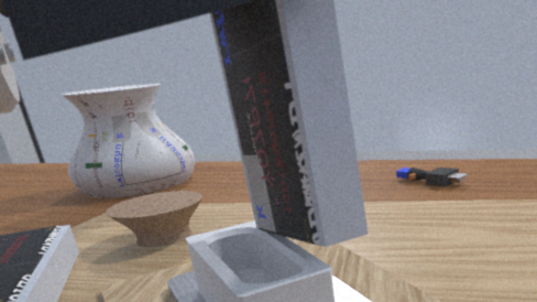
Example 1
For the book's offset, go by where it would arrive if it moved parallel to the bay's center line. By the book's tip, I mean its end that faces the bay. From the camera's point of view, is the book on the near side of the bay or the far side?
The far side.
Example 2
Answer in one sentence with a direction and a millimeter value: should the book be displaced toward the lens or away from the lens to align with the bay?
It should be displaced 2.6 mm toward the lens.
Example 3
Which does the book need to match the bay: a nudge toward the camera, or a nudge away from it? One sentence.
It needs a nudge toward the camera.
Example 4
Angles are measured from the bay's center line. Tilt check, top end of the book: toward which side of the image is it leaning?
Left
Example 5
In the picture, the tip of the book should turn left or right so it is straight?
left
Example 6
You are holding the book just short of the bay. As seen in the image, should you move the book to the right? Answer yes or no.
No
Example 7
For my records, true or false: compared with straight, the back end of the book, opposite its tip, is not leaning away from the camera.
False
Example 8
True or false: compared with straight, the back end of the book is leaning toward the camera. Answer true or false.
false
